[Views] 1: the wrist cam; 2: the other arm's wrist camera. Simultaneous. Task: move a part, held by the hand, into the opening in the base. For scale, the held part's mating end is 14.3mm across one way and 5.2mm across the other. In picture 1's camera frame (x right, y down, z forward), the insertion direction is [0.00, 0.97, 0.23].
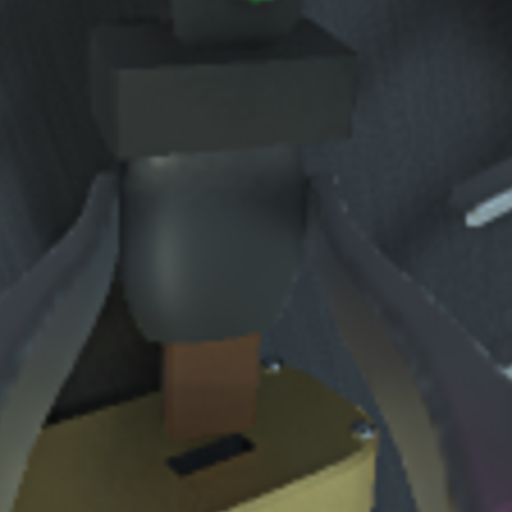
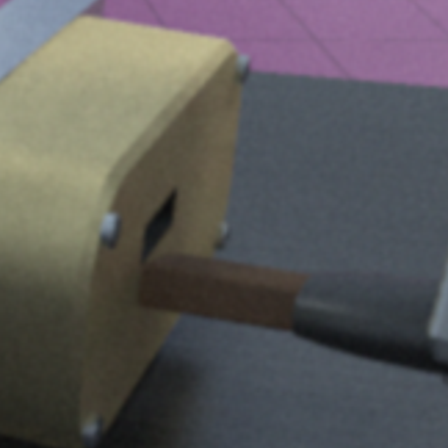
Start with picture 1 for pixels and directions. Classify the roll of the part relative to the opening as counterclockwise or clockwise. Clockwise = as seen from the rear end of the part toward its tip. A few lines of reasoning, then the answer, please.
Across its tip, its midline runs from (168, 432) to (249, 420)
Matched to the opening, that would run from (173, 439) to (243, 413)
So it's rolled about 17° clockwise
So: clockwise
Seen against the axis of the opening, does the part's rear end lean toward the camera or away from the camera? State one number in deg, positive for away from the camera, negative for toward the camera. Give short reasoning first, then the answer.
Tip at (209, 426)
50 mm back along its center line: (216, 139)
If it were straight, that would be at (207, 134)
The difference has a component of 4.7 px toward the camera
At about 2.31 px/mm, that's 4.7 / 2.31 = 2.0 mm
Its rear end leans asin(2.0 / 50) = 2° that way, so its tip points away from the camera
So: -2
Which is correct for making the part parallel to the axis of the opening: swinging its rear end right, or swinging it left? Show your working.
Tip at (209, 426)
50 mm back along its center line: (216, 139)
If it were straight, that would be at (207, 134)
The difference has a component of 9.8 px right
At about 7.02 px/mm, that's 9.8 / 7.02 = 1.4 mm
Its rear end leans asin(1.4 / 50) = 2° that way, so its tip points left
So: left
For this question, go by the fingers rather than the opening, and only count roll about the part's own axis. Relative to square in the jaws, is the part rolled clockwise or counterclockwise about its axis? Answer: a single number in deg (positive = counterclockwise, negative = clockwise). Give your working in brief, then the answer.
Across its tip, its midline runs from (168, 432) to (249, 420)
Square in the fingers, that would run from (167, 425) to (251, 426)
So it's rolled about 16° counterclockwise
So: +16
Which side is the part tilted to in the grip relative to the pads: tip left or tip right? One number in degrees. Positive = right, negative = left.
-1
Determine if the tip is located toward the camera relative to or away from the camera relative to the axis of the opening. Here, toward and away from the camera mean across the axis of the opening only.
away
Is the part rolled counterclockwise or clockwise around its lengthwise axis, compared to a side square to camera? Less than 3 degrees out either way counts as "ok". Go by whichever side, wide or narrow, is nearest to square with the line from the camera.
counterclockwise
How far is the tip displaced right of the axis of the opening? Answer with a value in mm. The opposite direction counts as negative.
-0.2
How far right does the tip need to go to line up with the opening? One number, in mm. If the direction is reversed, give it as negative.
+0.2
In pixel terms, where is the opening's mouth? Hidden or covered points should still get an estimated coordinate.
(210, 454)
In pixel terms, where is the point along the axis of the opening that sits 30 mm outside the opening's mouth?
(209, 286)
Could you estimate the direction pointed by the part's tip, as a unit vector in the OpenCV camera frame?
[-0.02, 0.96, 0.27]
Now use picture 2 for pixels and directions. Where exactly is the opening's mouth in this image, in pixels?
(159, 225)
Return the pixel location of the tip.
(155, 278)
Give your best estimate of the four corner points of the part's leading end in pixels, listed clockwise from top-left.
(142, 264), (172, 252), (167, 290), (137, 305)
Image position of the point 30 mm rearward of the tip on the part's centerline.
(403, 319)
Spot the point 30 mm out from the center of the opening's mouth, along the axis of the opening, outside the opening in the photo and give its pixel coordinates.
(405, 275)
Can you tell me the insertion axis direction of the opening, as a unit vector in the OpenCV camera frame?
[-0.93, -0.21, 0.29]
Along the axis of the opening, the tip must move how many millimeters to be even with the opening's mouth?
1.0 mm
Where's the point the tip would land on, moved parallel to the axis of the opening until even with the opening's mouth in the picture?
(147, 276)
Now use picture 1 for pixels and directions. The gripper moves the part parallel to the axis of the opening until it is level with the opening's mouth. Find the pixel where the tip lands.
(209, 431)
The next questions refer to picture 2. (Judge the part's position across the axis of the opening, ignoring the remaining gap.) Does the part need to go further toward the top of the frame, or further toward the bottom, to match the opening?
Further toward the top
